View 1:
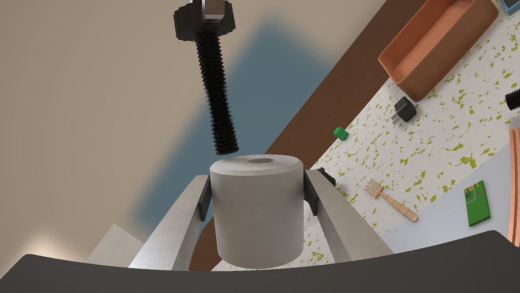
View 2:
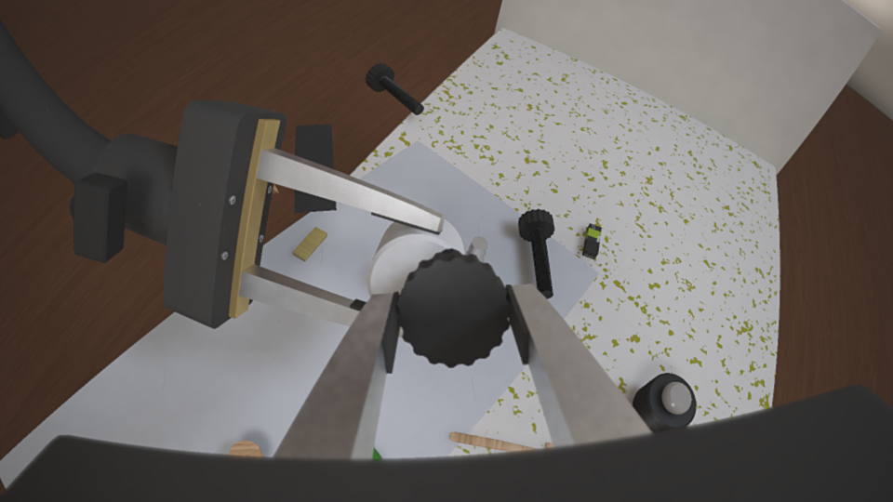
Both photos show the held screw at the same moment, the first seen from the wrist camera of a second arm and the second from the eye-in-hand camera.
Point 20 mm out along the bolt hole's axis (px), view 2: (417, 305)
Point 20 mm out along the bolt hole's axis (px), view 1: (259, 127)

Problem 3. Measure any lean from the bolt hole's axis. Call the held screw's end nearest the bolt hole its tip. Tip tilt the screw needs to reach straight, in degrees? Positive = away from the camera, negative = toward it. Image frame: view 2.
-8°

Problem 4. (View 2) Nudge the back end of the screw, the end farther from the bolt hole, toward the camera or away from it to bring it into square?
Away from it

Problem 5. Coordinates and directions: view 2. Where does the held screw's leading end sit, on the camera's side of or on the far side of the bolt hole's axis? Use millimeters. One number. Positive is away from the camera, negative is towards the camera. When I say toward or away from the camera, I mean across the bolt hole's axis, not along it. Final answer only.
-18
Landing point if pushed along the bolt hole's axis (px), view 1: (228, 159)
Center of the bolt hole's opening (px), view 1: (261, 160)
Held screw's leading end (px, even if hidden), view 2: (450, 263)

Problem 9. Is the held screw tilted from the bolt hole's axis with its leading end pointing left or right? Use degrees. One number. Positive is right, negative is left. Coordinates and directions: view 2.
1

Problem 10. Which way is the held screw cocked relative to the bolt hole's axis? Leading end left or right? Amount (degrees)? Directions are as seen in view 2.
Right, 1 degree
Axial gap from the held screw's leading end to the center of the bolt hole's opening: 4 mm
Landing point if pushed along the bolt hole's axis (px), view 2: (450, 260)
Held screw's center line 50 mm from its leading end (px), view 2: (452, 284)

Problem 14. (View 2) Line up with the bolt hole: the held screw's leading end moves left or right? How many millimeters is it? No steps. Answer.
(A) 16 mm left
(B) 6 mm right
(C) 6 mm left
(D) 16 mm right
A
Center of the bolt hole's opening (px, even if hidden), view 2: (418, 290)
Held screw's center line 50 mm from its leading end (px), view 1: (213, 75)
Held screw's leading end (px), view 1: (227, 152)
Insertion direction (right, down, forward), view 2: [-0.01, -0.29, 0.96]
